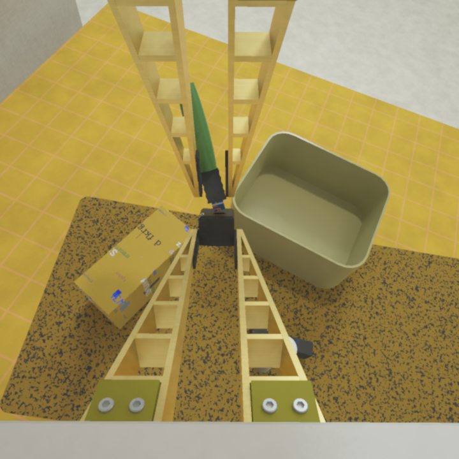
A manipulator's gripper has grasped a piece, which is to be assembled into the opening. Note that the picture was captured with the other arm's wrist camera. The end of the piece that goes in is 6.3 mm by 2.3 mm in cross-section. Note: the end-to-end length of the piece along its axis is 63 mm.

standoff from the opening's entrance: 1.6 mm

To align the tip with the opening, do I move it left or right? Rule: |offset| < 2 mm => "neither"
neither
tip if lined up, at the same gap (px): [219, 210]
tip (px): [219, 209]
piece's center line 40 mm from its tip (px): [198, 133]
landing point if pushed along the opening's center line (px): [219, 212]
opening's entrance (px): [219, 213]
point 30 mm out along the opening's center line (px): [219, 155]

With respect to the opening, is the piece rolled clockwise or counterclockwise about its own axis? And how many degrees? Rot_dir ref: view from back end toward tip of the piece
Hard to tell from this view: probably between 8 deg clockwise and 31 deg counterclockwise. A closer look or another angle would help.
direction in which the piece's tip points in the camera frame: [0.25, 0.92, 0.32]

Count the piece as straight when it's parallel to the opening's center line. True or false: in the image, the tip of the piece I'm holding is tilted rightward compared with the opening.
True

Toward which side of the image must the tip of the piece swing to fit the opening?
Left
